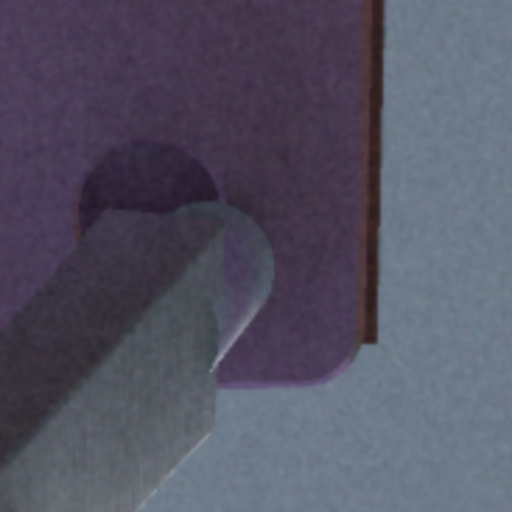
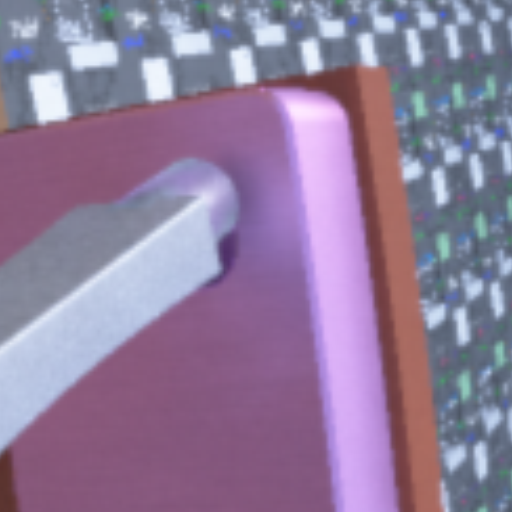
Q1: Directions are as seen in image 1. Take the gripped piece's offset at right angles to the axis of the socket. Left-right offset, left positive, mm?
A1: -6 mm
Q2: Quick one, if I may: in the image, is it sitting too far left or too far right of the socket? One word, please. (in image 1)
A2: right
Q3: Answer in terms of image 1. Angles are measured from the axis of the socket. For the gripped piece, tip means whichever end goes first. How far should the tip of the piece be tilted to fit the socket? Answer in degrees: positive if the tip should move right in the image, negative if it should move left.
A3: -15°
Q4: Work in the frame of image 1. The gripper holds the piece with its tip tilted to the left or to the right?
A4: The tip is tilted to the right.
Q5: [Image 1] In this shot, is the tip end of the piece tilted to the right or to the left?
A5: It's tilted to the right.
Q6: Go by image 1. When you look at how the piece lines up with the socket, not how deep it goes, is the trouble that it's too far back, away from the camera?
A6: Yes
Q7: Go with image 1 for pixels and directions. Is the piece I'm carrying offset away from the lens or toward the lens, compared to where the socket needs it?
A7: It's offset away from the lens.
